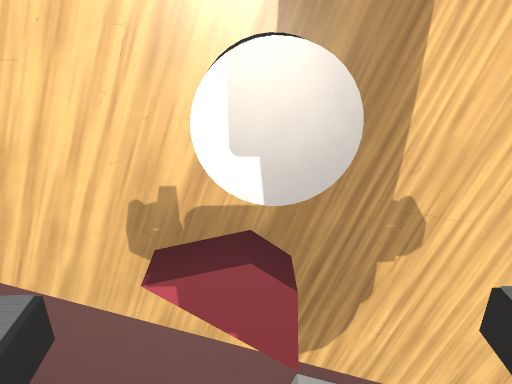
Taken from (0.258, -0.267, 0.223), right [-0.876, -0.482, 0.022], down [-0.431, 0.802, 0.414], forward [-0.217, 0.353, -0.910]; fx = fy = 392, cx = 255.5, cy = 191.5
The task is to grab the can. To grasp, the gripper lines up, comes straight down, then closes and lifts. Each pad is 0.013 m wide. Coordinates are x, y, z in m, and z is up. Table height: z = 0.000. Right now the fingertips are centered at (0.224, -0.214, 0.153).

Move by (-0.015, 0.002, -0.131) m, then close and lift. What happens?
It's held firmly, and lifts cleanly.

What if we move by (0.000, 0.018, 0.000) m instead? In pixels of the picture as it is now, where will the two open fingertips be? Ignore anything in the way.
(27, 368) and (433, 359)

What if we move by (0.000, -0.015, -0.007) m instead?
(84, 248) and (511, 241)
